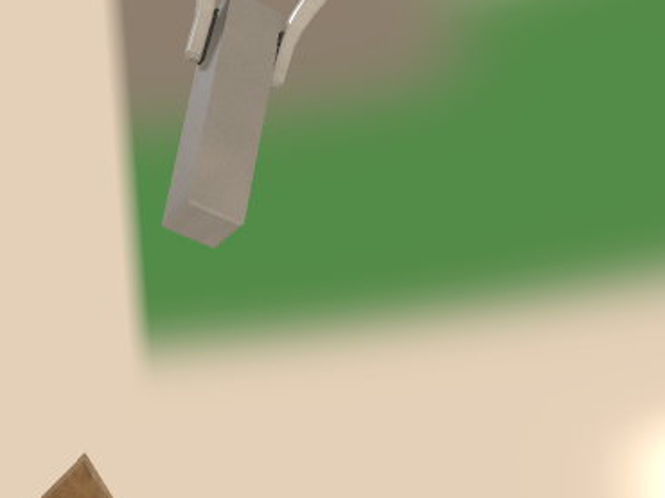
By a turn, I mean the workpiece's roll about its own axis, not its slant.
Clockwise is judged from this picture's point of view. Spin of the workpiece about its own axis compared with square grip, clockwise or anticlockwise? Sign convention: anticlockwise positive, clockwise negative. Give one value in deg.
-10
